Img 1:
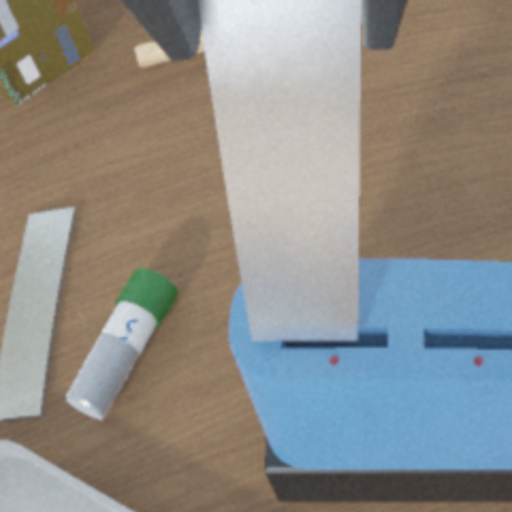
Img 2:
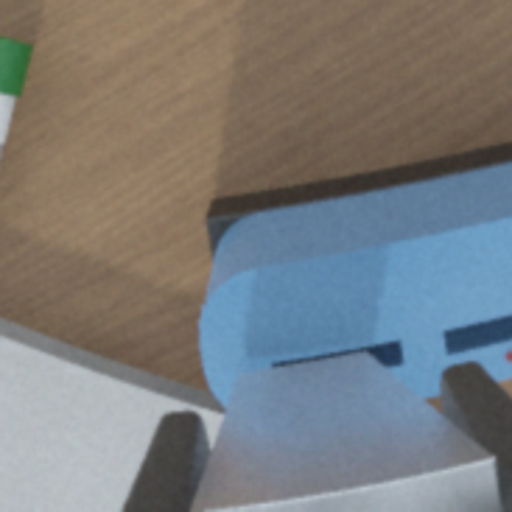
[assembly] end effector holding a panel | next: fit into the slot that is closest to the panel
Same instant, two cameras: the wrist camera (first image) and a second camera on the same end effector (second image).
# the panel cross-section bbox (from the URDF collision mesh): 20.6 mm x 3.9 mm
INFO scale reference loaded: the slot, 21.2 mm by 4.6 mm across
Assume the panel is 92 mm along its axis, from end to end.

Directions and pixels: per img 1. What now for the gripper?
Tilt the panel's tail end 3° to the left and 12° nearer to the camera, pivoting on its tip. Move the panel 5.6 mm to the right and 0.9 mm nearer to the camera. Then push it straight in.
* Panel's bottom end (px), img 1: (305, 333)
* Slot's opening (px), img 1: (334, 338)
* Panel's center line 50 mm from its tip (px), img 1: (288, 115)
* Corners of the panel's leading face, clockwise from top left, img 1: (254, 326), (357, 326), (357, 341), (252, 341)
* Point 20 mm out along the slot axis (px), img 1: (329, 284)
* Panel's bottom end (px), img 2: (304, 374)
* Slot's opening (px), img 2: (338, 364)
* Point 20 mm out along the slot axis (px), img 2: (349, 406)
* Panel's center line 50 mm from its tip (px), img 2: (319, 422)
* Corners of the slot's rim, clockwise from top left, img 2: (271, 362), (400, 339), (404, 364), (275, 388)
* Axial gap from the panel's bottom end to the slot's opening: 2.0 mm
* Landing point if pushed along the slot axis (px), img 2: (303, 370)
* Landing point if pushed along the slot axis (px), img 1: (306, 338)
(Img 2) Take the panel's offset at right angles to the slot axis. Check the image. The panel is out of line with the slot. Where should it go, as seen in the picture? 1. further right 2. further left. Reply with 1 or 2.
1
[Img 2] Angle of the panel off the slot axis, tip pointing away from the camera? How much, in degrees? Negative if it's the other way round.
12
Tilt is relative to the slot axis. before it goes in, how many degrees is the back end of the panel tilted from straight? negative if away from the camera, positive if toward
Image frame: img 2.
+12°
